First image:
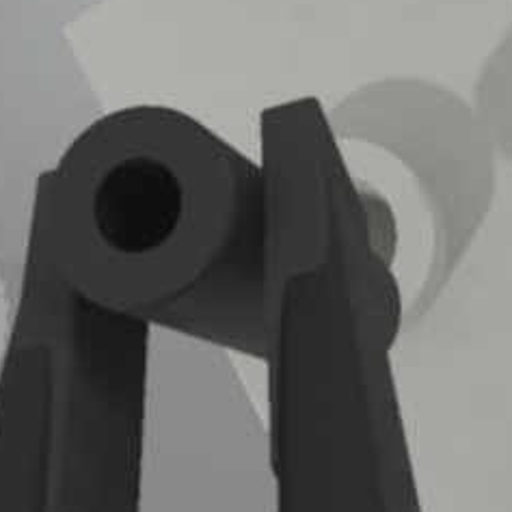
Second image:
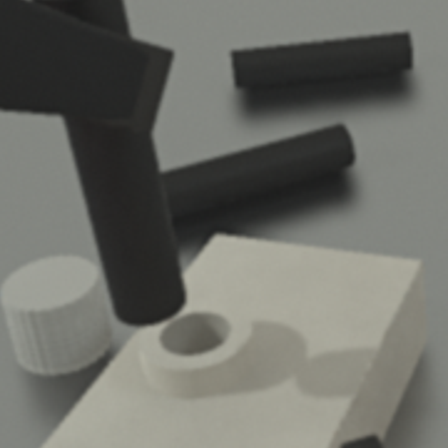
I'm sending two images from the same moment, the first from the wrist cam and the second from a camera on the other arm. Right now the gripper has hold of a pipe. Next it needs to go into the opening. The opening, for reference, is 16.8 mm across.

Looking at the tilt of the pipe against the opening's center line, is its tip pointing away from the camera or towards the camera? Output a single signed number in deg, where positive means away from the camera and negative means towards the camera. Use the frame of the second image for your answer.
+3
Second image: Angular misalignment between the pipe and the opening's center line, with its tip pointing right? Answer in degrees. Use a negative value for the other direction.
+2
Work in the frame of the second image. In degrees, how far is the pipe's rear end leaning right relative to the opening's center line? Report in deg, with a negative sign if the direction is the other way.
-2
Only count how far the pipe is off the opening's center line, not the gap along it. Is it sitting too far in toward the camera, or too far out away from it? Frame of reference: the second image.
Too far in toward the camera
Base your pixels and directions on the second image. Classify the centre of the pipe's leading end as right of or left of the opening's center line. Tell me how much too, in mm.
Left, 9 mm
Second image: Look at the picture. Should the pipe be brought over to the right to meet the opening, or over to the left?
right
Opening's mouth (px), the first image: [335, 238]
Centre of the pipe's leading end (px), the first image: [335, 308]
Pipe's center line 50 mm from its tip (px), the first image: [224, 250]
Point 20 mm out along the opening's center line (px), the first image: [295, 205]
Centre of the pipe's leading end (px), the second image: [150, 302]
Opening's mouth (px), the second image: [195, 333]
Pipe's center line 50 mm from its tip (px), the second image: [103, 103]
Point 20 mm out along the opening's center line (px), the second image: [183, 262]
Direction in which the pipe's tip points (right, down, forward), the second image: [0.08, 0.84, 0.53]
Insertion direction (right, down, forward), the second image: [0.06, 0.88, 0.48]
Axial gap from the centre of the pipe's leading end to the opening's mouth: 17 mm
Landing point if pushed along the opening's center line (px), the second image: [162, 364]
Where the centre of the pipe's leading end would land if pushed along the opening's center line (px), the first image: [368, 330]
